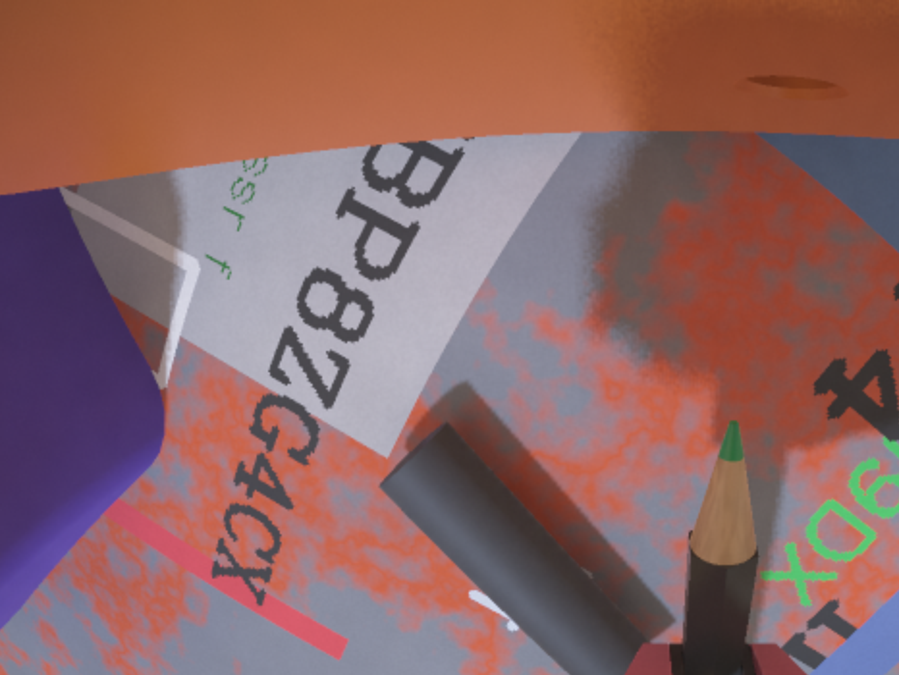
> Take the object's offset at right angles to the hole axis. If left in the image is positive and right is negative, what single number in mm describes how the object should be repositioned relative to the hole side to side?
-4 mm

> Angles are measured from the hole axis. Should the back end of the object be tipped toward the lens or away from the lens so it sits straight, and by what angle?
Toward the lens, 8.5°

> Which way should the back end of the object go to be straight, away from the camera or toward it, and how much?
Toward the camera, 8.5 degrees.

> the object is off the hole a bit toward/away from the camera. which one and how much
toward, 6 mm

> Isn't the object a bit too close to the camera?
Yes

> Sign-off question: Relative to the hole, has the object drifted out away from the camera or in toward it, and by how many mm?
In toward the camera, 6 mm
